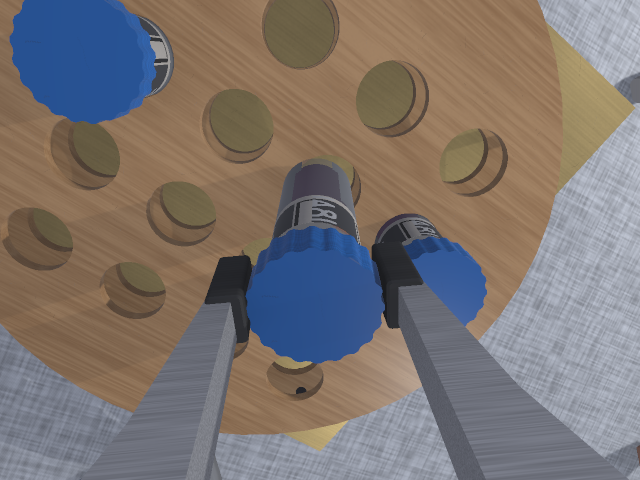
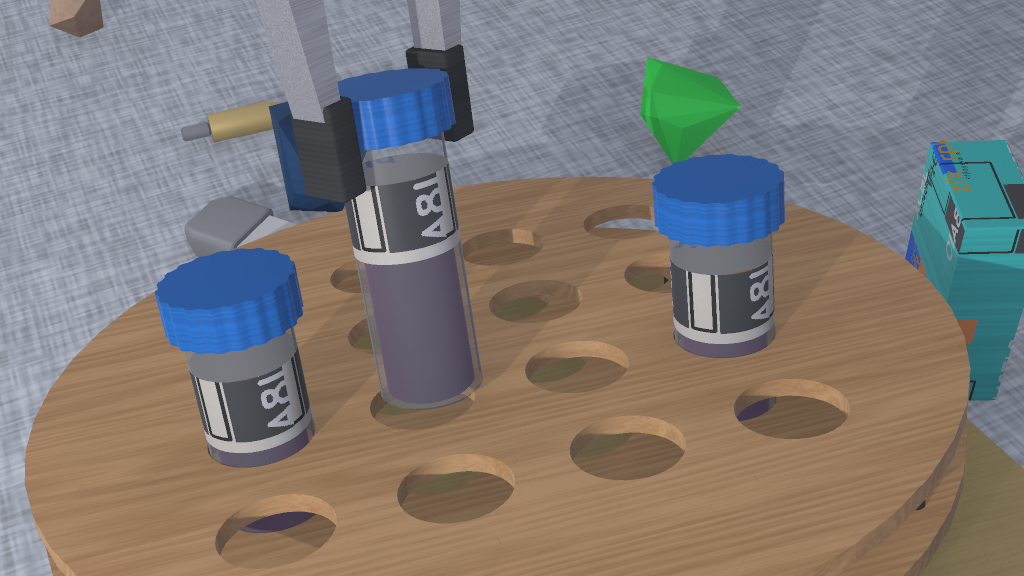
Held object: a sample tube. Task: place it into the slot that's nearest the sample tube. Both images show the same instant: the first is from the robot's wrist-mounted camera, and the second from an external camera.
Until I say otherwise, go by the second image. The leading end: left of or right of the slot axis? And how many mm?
3 mm right

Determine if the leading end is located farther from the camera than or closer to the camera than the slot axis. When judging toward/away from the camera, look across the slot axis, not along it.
farther

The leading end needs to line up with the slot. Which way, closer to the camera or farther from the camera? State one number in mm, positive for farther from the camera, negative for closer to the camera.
-2

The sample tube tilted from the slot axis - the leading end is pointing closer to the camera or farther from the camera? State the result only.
closer

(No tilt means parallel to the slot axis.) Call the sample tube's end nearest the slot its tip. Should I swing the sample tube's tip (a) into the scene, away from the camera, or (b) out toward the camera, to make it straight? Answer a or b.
a
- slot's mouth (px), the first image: [326, 189]
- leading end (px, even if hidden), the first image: [316, 190]
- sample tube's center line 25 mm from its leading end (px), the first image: [316, 218]
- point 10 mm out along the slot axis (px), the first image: [328, 197]
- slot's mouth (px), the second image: [422, 400]
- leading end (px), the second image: [432, 389]
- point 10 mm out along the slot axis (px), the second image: [416, 363]
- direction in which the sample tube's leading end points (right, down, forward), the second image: [0.14, 0.93, 0.35]
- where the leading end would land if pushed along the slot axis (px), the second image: [433, 393]
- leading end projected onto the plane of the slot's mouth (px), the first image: [316, 189]

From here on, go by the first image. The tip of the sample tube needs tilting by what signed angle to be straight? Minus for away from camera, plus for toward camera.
-4°

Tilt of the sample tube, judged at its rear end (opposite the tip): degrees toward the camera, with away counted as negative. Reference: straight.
-4°
